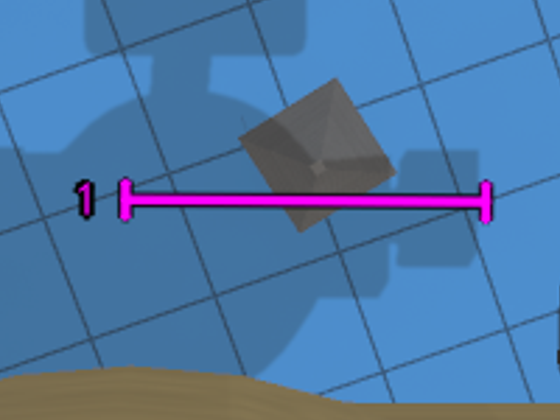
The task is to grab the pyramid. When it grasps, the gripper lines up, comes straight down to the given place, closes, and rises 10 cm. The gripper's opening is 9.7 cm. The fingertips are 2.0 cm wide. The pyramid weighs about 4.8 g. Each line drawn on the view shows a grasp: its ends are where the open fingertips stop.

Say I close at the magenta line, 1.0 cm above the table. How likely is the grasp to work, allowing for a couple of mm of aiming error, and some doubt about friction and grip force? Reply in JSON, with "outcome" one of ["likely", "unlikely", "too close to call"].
{"outcome": "unlikely"}
